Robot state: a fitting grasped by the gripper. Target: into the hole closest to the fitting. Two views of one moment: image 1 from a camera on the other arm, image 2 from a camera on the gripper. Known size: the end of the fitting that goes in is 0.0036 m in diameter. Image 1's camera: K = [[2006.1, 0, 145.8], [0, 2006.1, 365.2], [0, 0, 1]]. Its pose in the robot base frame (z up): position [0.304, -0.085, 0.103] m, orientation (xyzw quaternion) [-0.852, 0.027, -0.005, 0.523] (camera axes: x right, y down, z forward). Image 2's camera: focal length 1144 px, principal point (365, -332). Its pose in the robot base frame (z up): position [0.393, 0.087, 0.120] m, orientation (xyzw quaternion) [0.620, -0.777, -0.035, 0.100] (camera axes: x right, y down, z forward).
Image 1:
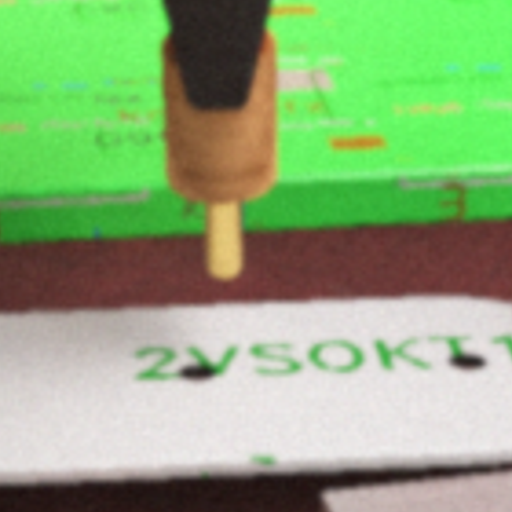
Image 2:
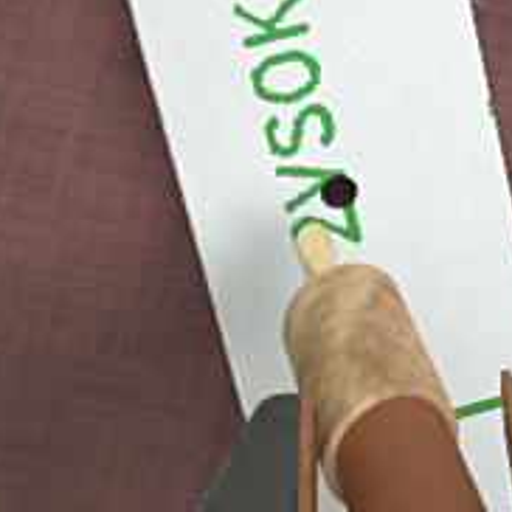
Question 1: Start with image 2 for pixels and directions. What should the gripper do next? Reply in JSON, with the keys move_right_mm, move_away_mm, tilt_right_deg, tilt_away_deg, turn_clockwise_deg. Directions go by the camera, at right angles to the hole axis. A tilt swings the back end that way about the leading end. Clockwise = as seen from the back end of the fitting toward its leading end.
{"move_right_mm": 3.3, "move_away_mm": 2.7, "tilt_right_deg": -10, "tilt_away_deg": -1, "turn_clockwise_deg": 0}
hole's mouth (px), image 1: (197, 372)
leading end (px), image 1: (224, 269)
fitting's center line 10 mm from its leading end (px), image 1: (222, 184)
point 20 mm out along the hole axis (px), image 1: (195, 187)
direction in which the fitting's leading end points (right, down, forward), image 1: [0.05, 0.80, 0.60]
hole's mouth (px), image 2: (339, 192)
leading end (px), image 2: (311, 237)
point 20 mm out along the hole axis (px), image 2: (359, 333)
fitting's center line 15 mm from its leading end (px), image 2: (355, 351)
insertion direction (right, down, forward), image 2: [-0.11, -0.18, 0.98]
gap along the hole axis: 9.9 mm
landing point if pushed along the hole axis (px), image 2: (305, 174)
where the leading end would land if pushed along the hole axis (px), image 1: (224, 358)
